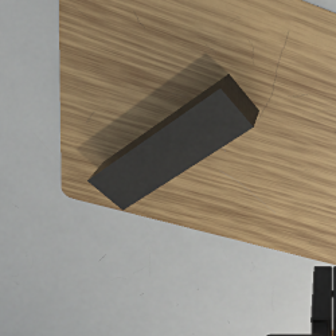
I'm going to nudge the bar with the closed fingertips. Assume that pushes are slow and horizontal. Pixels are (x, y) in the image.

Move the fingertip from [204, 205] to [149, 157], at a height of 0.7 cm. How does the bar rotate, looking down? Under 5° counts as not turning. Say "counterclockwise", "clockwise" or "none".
clockwise
